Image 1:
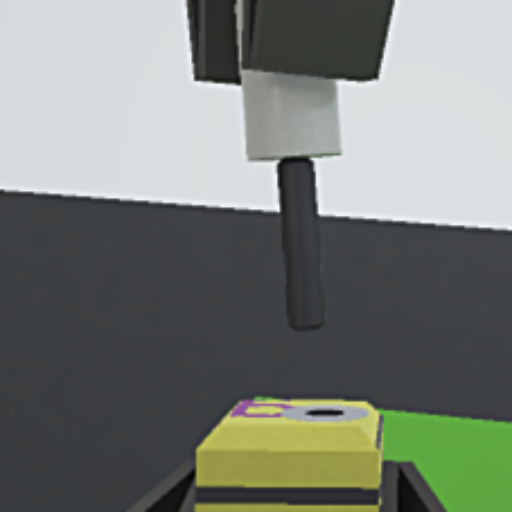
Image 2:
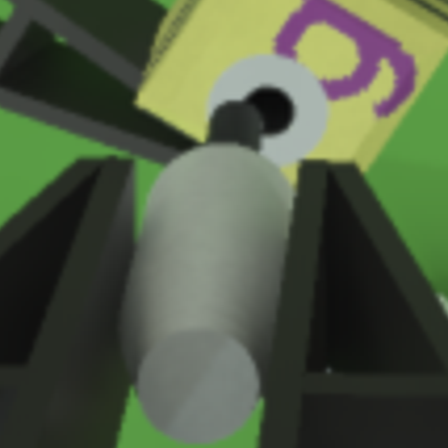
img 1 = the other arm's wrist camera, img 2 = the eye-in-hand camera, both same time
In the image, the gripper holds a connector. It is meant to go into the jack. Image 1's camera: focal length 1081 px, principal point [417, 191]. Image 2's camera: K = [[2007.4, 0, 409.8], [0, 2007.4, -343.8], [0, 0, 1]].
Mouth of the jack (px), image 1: [324, 413]
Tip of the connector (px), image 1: [307, 329]
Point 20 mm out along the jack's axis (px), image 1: [327, 226]
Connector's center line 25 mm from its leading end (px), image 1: [290, 90]
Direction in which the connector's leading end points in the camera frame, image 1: [0.07, 1.00, 0.00]
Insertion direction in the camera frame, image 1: [-0.01, 1.00, -0.02]
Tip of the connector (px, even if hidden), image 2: [236, 123]
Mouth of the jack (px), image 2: [267, 111]
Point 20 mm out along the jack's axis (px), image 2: [247, 230]
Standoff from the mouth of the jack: 0.0093 m
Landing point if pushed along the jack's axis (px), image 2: [246, 74]
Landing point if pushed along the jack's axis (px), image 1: [306, 418]
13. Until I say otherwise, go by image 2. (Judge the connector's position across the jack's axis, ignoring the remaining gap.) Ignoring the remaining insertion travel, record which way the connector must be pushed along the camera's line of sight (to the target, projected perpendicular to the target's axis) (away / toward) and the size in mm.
Away, 2.7 mm
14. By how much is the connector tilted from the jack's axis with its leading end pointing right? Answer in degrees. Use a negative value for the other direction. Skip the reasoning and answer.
-1
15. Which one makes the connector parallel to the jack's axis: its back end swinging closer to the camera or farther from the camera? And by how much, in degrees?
Farther, 5°
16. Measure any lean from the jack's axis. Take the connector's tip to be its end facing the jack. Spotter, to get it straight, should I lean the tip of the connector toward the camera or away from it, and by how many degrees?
Toward the camera, 5°
